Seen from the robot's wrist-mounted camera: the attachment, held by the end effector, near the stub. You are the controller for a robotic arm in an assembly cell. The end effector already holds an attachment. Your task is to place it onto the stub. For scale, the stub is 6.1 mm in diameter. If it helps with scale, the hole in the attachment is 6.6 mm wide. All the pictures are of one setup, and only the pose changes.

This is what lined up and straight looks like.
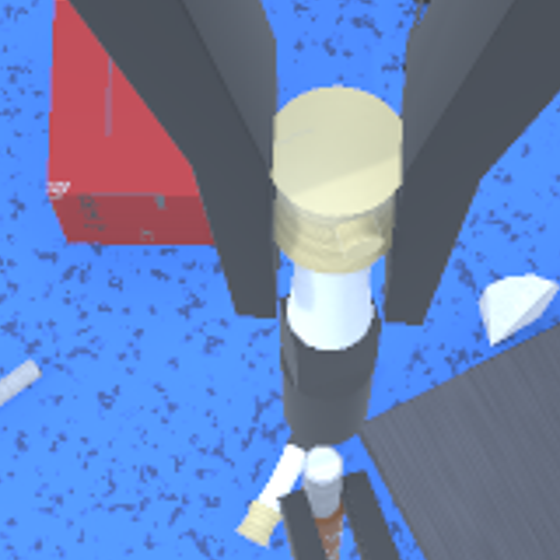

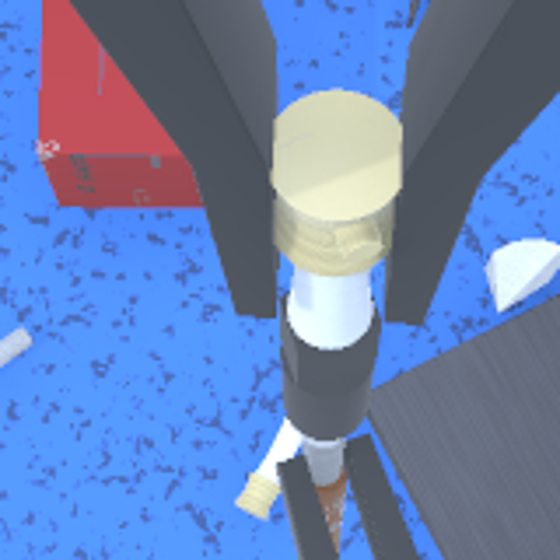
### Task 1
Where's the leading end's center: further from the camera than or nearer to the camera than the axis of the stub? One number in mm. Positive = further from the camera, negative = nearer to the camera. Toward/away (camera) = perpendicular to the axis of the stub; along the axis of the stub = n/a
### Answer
0
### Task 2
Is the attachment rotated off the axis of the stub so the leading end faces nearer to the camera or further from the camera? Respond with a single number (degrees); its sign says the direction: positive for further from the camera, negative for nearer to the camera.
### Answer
0
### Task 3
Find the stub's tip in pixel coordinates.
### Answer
x=324, y=426

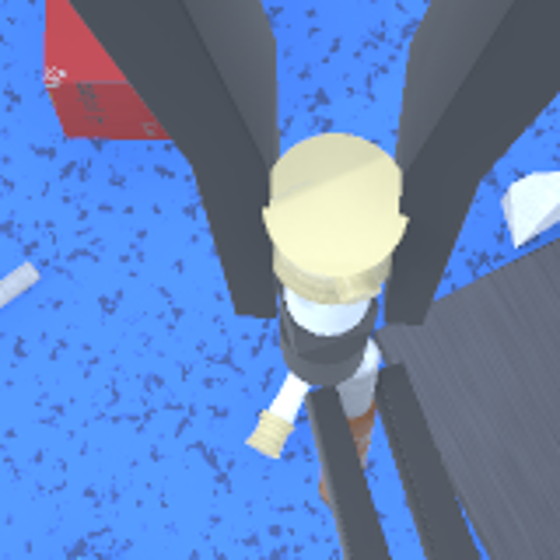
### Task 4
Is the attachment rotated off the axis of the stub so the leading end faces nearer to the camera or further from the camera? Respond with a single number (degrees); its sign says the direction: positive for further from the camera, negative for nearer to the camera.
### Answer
+8
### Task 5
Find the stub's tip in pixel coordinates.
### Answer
x=357, y=354

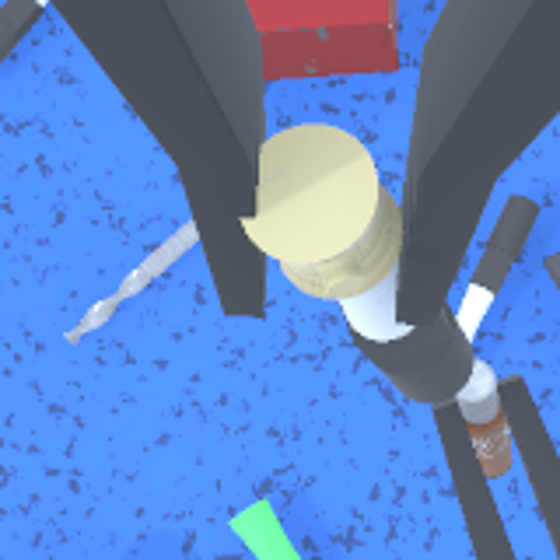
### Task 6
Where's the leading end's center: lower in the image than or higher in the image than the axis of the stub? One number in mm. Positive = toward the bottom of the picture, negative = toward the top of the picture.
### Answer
0
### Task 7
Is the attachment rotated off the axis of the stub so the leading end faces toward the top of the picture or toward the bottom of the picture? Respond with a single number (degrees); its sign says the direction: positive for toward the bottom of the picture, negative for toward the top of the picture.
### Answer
+1
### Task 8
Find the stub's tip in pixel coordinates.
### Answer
x=473, y=379

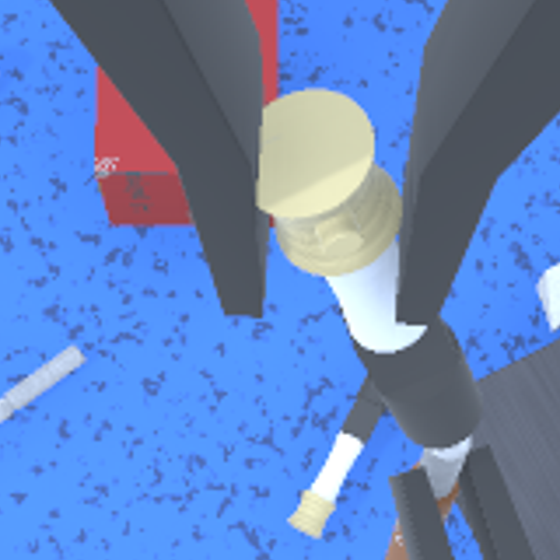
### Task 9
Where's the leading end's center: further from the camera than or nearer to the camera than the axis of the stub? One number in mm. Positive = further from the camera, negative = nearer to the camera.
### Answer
-1
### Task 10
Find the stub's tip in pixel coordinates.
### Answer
x=449, y=438

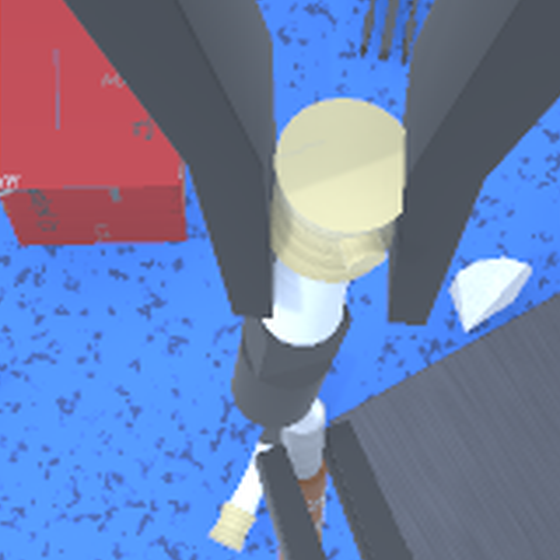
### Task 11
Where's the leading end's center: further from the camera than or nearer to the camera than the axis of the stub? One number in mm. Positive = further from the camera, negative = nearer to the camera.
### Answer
0
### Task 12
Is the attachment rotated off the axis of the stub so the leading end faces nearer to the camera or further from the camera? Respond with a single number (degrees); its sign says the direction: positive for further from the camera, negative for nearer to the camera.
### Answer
+5
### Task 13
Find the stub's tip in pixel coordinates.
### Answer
x=303, y=411

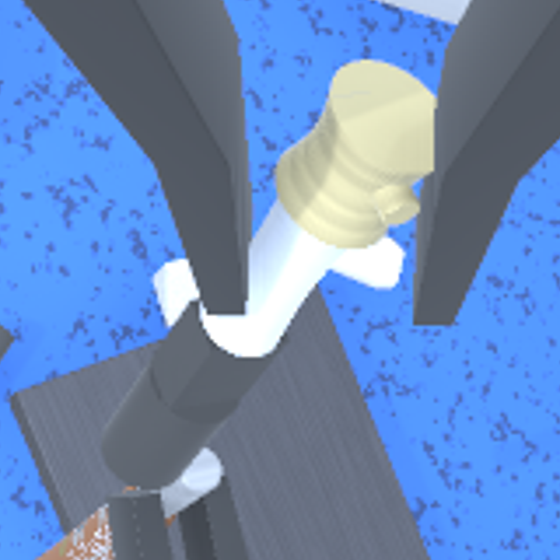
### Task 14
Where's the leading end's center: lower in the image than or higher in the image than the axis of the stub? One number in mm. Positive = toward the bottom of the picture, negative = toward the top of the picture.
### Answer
-1
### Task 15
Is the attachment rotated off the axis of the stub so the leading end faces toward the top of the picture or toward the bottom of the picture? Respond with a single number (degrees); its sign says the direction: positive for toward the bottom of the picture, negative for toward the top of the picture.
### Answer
+12
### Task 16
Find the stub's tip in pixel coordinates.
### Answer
x=201, y=468

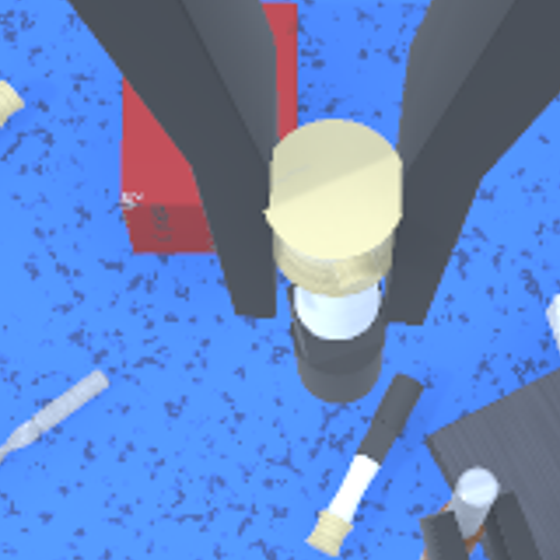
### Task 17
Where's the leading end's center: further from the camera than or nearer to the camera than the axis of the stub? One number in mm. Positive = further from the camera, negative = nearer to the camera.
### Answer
+3
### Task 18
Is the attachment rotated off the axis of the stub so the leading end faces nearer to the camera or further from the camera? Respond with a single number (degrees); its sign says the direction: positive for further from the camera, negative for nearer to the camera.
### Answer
+8
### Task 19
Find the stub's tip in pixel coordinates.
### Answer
x=478, y=486
